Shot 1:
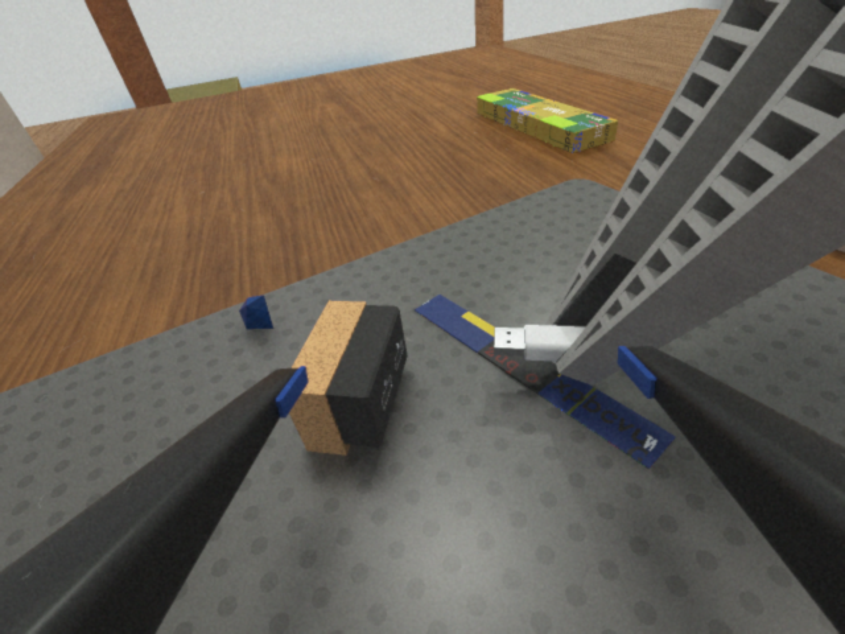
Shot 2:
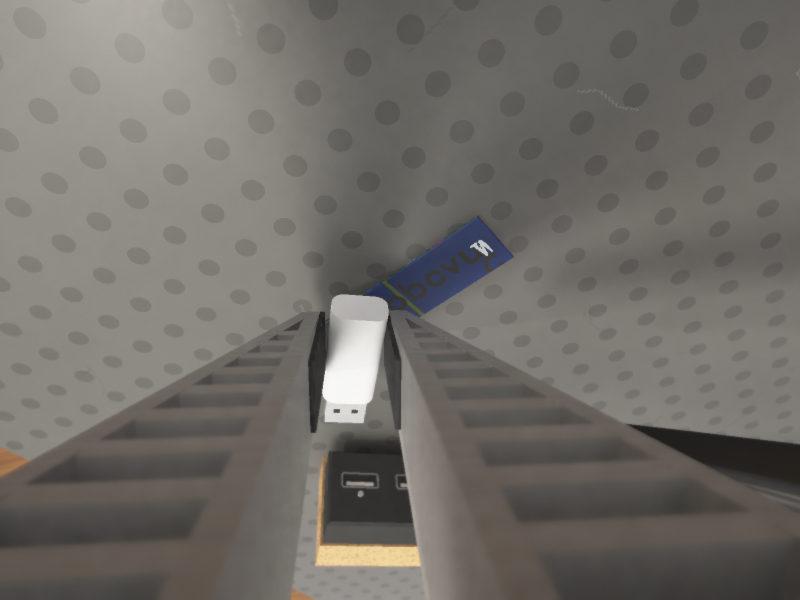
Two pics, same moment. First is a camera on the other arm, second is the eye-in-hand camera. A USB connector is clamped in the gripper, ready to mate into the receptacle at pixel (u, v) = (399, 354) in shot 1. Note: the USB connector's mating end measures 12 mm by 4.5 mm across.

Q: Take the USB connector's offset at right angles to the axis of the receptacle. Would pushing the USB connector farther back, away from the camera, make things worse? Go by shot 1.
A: Yes
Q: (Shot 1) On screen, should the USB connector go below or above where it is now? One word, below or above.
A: below
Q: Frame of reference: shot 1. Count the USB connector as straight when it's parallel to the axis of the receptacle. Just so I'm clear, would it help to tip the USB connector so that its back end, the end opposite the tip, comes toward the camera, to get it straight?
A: Yes
